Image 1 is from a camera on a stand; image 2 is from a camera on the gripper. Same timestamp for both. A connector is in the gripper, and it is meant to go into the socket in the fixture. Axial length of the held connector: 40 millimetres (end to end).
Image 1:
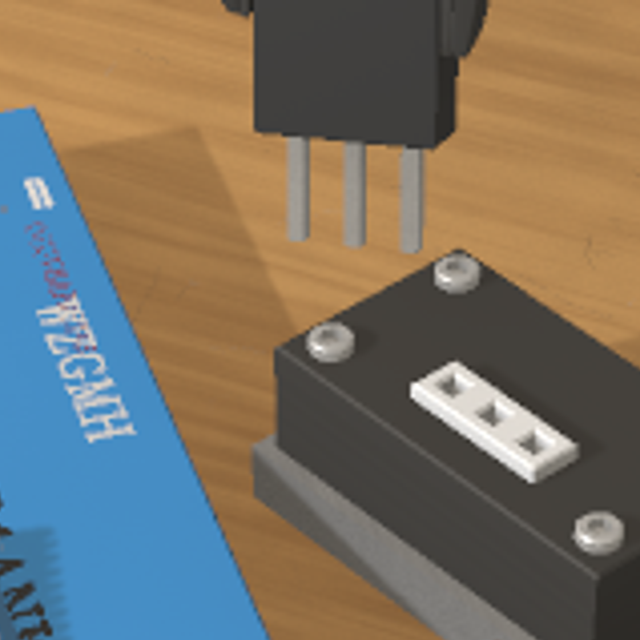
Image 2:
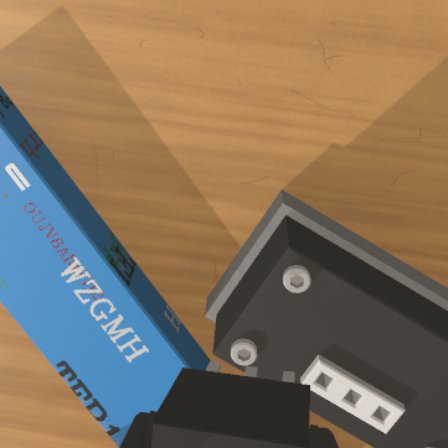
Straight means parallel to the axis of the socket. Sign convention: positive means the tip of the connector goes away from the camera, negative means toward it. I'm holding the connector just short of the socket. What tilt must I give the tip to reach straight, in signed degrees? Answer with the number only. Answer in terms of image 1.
18

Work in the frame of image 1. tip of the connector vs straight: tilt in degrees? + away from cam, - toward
-18°

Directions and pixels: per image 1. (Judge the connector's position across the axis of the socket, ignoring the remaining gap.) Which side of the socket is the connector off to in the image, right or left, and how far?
Left, 19.0 mm

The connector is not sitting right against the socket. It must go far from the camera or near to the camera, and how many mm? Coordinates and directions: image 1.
Near to the camera, by 20.4 mm.
